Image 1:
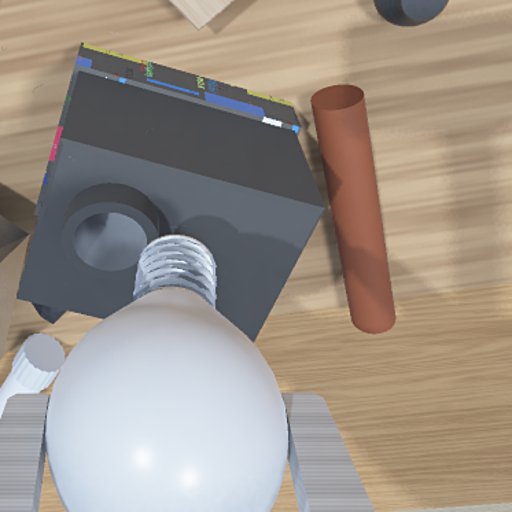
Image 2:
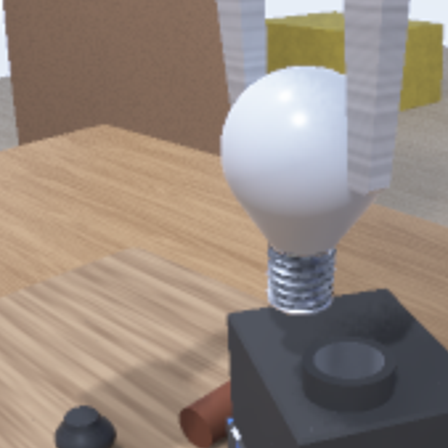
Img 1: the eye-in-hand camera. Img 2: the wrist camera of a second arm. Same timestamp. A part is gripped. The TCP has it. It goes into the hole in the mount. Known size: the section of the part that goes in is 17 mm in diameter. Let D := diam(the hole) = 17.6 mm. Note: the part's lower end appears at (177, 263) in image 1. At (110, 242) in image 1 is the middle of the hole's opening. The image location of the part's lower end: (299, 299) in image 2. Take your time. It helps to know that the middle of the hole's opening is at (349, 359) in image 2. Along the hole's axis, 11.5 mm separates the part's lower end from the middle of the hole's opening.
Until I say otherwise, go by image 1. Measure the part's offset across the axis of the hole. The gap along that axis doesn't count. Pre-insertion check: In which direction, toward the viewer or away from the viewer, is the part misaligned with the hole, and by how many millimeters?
Toward the viewer, 4.3 mm
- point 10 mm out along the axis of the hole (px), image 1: (107, 271)
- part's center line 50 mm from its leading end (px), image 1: (161, 489)
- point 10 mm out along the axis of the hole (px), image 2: (350, 324)
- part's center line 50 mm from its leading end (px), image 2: (307, 106)
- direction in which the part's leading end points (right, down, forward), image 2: [-0.01, 0.86, 0.52]
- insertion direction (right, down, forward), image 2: [0.03, 0.89, 0.46]
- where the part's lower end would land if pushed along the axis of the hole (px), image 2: (299, 338)
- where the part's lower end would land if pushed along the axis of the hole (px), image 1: (175, 230)

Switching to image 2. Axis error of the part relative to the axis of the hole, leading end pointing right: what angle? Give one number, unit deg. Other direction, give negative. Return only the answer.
-2.3

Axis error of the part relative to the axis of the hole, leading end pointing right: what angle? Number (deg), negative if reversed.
-2.3

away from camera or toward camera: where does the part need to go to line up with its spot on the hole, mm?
toward camera, 9.8 mm

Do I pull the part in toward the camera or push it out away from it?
Pull it in toward the camera, 9.8 mm.
